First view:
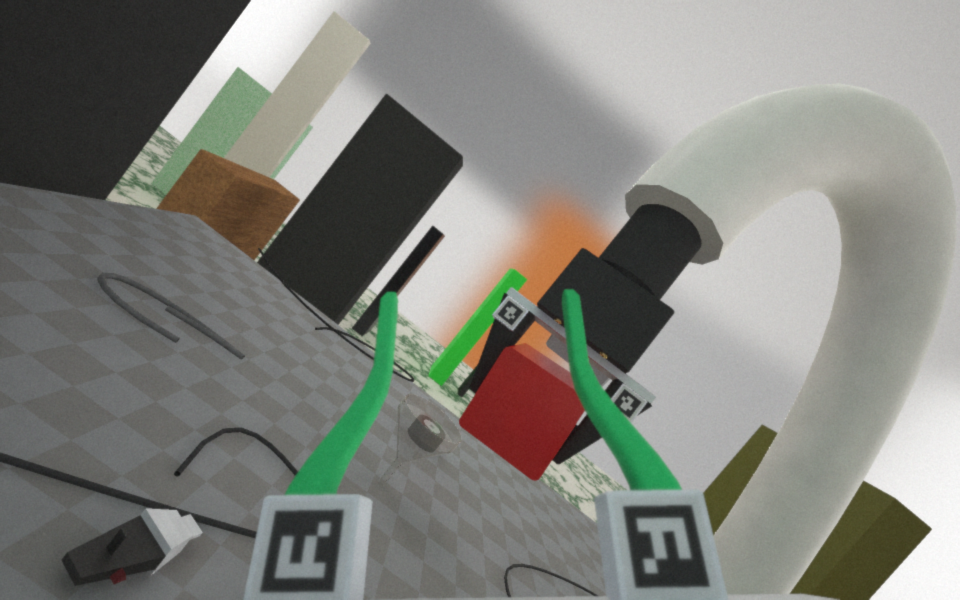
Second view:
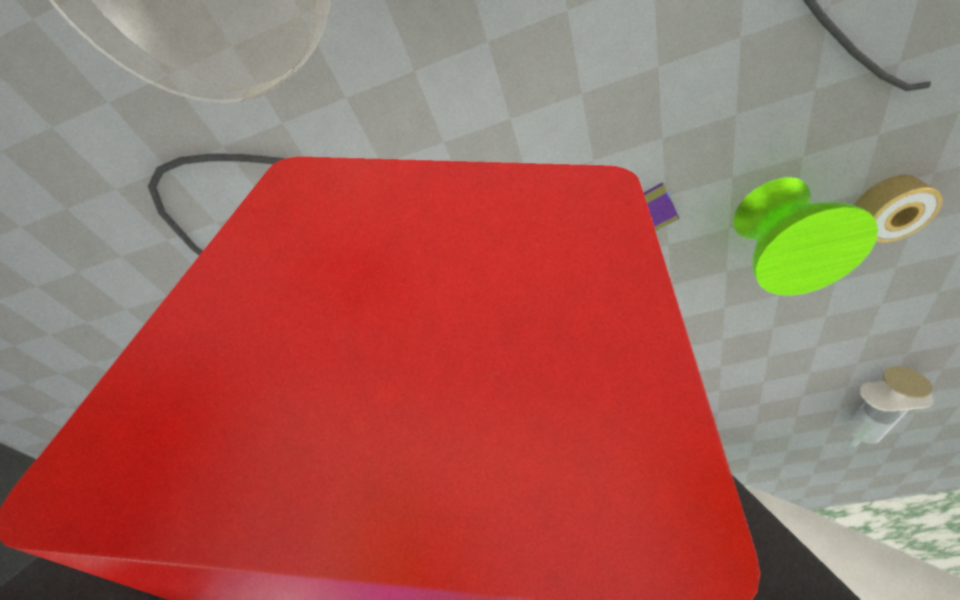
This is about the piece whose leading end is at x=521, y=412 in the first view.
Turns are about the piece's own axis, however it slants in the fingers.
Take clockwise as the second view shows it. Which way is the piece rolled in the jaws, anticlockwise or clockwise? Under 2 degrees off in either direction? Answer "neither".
Clockwise

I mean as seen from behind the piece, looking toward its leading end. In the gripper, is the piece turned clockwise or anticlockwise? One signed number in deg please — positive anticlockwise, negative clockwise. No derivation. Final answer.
-5

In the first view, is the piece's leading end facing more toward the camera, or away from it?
Toward

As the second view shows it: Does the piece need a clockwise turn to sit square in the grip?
No
